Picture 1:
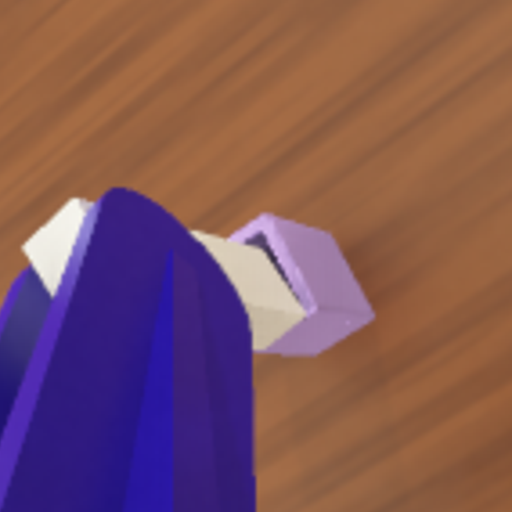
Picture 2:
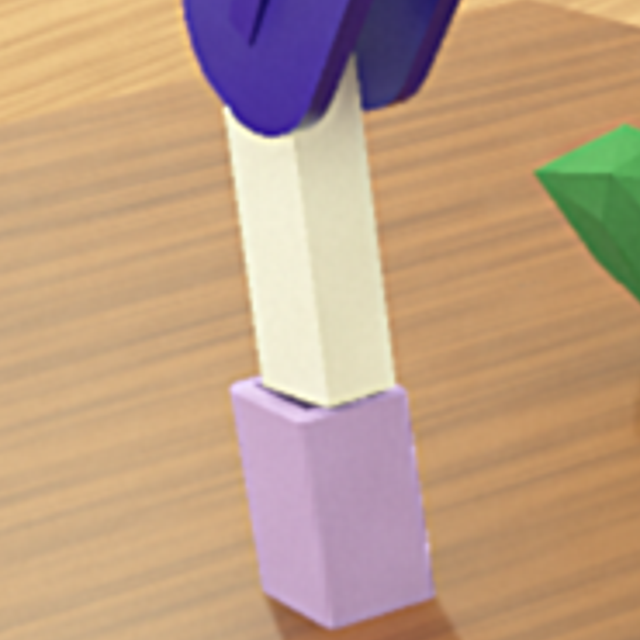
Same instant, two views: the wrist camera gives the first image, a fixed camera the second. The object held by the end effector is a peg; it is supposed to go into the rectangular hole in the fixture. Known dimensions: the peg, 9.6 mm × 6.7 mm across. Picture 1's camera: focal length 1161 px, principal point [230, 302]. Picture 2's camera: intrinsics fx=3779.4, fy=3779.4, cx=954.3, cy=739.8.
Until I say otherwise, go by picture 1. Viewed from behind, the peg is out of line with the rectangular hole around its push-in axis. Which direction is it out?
Counterclockwise
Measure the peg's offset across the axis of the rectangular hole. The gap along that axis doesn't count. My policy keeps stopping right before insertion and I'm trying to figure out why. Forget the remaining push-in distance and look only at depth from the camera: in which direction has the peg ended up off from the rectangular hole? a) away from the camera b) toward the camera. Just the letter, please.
b
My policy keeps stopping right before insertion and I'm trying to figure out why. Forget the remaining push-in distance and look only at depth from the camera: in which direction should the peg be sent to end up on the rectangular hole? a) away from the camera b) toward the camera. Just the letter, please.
a
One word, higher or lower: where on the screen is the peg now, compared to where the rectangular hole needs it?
lower
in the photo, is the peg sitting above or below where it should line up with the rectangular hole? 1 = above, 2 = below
2
